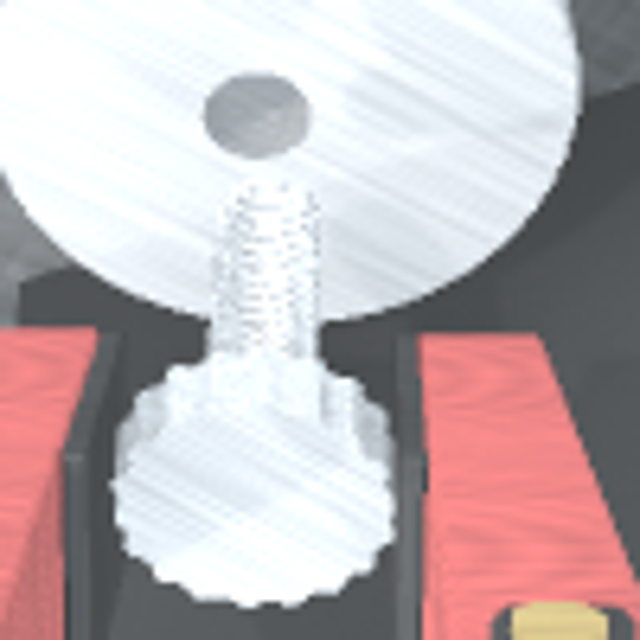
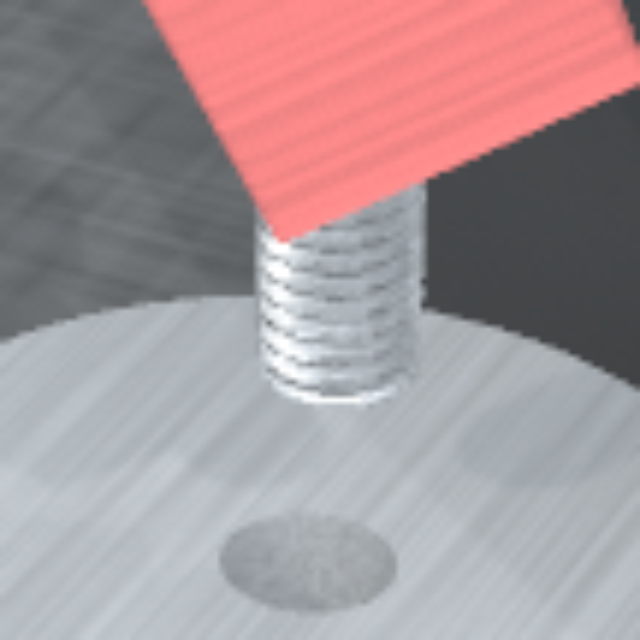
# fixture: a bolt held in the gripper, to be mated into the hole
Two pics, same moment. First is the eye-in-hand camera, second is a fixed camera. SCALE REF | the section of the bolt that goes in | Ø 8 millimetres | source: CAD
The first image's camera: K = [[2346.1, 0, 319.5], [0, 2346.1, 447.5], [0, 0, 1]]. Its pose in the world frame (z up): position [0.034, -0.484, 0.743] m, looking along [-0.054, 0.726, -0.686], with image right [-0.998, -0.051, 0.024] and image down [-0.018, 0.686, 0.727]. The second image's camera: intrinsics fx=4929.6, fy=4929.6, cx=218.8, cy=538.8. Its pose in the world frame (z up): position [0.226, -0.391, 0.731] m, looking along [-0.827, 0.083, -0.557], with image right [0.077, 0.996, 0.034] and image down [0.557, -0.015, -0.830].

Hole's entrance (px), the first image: (257, 116)
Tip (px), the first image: (269, 215)
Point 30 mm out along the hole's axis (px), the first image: (259, 386)
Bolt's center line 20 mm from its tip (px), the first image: (260, 394)
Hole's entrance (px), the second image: (308, 562)
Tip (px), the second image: (337, 364)
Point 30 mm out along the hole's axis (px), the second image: (337, 11)
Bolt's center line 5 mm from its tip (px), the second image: (339, 276)
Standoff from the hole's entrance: 10.7 mm
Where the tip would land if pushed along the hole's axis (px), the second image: (327, 551)
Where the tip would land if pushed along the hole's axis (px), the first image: (268, 127)
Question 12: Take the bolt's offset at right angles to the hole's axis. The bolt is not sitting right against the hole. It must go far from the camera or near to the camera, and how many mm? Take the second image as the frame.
Near to the camera, by 1.0 mm.
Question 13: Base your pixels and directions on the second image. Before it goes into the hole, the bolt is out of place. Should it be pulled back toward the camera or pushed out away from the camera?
Pulled back
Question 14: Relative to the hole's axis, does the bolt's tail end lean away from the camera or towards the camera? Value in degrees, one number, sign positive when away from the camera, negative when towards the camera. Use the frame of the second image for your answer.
-3
